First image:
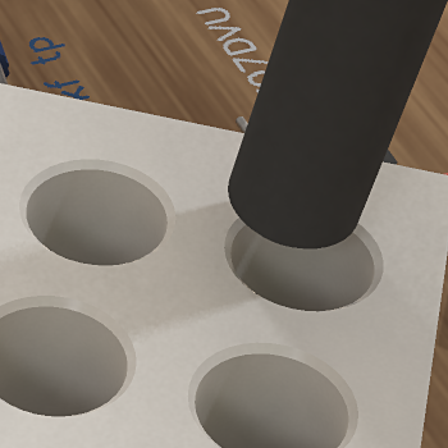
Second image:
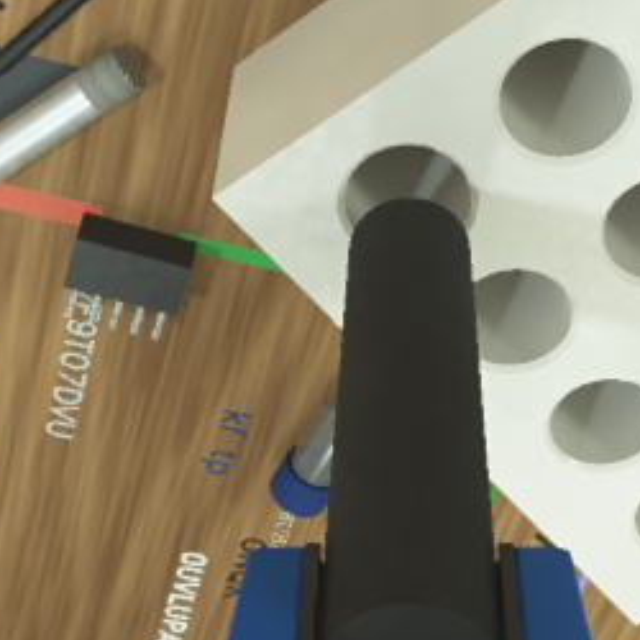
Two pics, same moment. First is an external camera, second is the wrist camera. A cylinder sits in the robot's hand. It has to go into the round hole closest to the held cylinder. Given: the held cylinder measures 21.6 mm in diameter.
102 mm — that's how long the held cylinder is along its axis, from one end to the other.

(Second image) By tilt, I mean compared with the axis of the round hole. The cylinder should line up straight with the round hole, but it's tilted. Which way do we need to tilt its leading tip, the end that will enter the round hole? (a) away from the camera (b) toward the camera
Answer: b

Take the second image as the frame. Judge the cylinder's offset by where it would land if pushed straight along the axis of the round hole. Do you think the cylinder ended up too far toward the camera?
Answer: No

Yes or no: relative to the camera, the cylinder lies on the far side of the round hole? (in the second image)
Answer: Yes

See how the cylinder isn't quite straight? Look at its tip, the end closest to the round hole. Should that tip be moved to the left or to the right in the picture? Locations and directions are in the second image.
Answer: Left

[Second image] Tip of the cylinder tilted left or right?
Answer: Right

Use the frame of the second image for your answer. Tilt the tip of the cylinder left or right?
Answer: Left
